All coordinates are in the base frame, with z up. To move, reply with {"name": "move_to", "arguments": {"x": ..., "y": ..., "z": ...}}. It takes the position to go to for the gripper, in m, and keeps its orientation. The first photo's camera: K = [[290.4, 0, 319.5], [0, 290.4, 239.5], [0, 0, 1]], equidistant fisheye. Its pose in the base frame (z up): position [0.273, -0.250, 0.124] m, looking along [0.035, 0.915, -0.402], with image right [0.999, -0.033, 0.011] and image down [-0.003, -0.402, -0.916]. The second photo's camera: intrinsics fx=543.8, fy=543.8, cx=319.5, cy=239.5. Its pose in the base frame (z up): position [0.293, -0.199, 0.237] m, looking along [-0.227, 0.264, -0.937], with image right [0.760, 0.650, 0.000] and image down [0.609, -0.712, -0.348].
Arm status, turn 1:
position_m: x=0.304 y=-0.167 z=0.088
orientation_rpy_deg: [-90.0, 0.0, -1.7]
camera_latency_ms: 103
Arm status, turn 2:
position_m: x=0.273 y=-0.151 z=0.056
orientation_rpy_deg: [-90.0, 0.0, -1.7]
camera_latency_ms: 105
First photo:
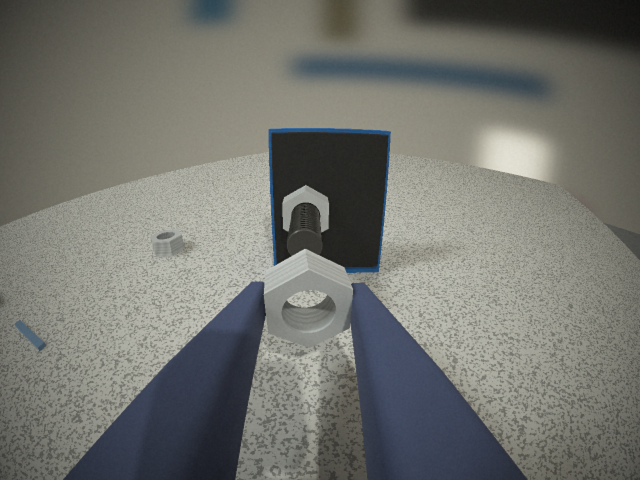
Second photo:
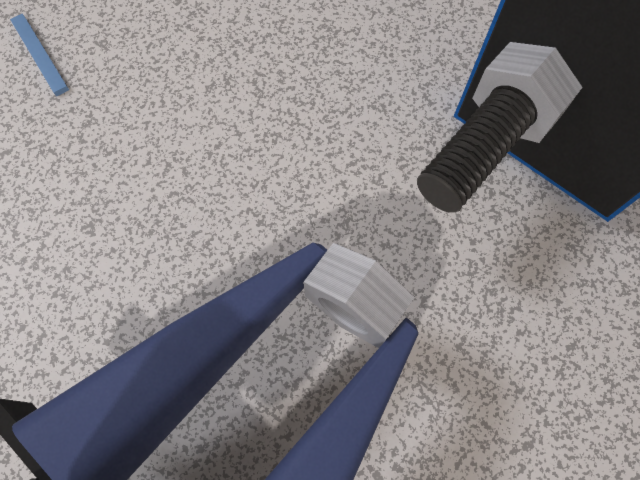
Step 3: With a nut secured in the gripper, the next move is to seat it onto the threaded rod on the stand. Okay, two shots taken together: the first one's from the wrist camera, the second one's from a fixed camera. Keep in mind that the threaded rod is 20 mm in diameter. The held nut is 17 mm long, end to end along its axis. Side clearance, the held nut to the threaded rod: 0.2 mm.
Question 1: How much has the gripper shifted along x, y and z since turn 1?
x=-0.031 y=0.016 z=-0.032
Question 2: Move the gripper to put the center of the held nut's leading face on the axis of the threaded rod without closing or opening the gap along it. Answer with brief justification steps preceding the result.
Now at x=0.273 y=-0.151 z=0.056
Move by x=-0.001 y=0.000 z=0.001
x: 0.273 - 0.001 = 0.272
y: -0.151 + 0.000 = -0.151
z: 0.056 + 0.001 = 0.057
So: {"name": "move_to", "arguments": {"x": 0.272, "y": -0.151, "z": 0.057}}
